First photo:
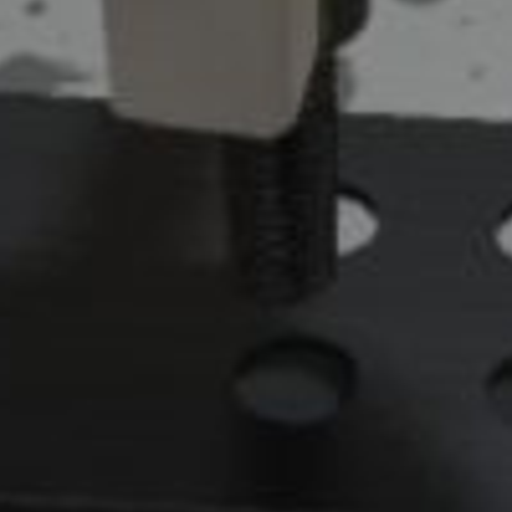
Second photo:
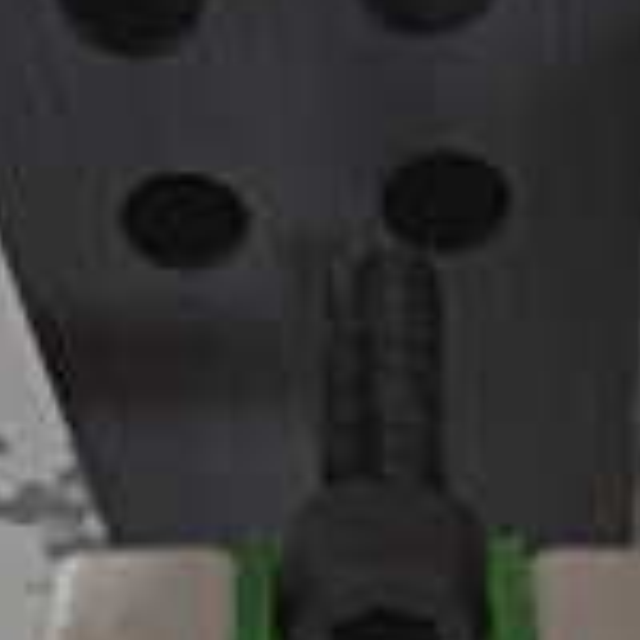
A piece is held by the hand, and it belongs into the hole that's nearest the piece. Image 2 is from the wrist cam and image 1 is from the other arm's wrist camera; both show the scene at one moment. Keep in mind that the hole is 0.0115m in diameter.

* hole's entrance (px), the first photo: [296, 377]
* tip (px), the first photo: [283, 272]
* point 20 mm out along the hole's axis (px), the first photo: [292, 202]
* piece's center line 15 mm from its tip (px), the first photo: [279, 137]
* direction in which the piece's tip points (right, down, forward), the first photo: [-0.04, 0.67, 0.74]
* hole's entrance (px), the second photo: [445, 204]
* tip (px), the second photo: [383, 283]
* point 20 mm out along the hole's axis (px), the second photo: [451, 373]
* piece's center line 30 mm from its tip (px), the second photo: [383, 566]
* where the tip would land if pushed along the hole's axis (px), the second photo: [383, 223]
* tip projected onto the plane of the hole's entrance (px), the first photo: [285, 336]
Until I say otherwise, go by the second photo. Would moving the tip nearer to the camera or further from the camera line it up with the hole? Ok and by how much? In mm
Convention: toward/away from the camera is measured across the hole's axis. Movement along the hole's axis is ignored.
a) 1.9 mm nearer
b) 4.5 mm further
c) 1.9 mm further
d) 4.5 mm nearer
a
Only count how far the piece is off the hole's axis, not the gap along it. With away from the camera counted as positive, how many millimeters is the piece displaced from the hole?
1.9 mm
